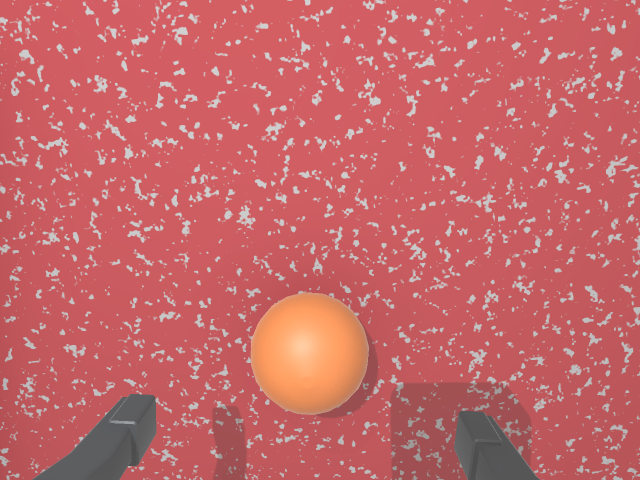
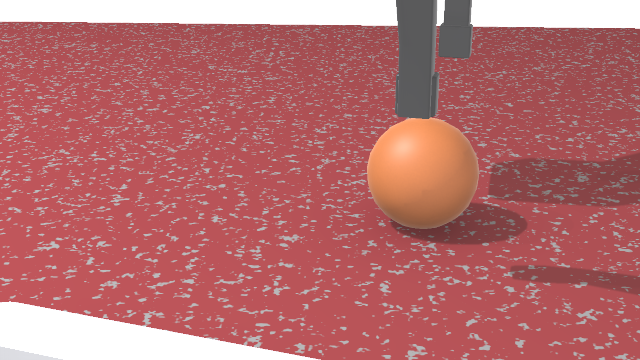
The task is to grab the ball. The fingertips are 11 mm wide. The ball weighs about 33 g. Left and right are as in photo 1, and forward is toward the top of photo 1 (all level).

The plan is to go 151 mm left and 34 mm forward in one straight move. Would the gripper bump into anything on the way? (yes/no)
no
